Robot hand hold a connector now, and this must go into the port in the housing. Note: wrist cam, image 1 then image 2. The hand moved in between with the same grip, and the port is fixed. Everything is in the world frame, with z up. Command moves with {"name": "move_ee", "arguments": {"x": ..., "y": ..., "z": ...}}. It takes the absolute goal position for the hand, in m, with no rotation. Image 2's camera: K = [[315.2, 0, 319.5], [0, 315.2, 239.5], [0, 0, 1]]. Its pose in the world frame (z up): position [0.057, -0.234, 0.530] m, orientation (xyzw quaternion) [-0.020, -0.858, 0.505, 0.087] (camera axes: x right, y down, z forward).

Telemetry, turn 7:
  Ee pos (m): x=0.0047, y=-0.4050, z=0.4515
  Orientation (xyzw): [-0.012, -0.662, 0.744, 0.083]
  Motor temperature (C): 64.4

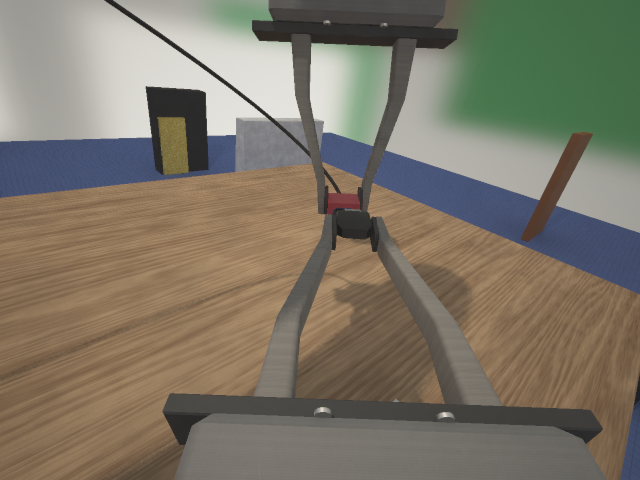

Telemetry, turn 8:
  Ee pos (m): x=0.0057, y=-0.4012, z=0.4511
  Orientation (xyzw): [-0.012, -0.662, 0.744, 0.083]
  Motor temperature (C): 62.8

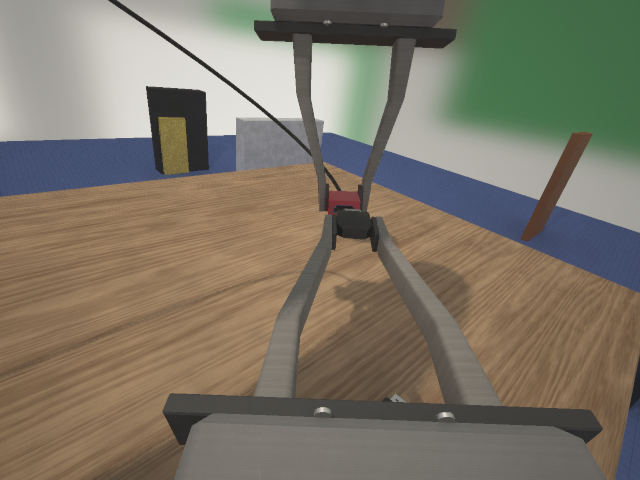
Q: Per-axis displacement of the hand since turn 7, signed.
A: x=0.0010, y=0.0038, z=-0.0004
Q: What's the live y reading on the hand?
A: -0.4012
